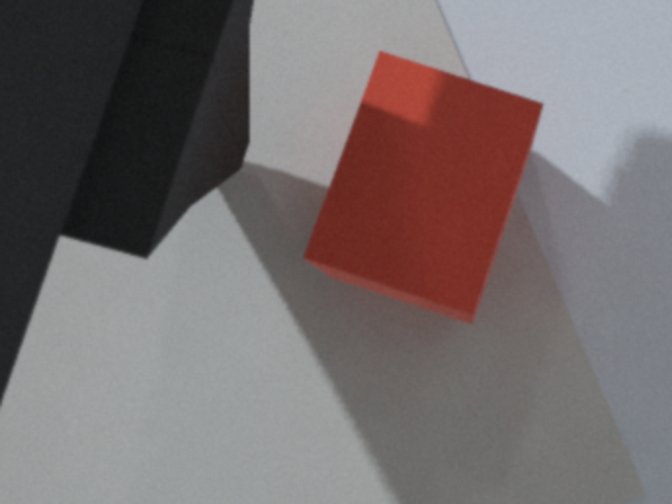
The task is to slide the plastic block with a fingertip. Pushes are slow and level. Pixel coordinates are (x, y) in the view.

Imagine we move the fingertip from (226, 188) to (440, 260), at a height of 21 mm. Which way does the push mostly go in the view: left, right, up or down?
right

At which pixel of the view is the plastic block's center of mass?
(429, 196)

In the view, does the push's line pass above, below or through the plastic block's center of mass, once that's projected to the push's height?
Below it

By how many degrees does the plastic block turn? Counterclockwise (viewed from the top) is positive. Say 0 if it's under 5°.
49
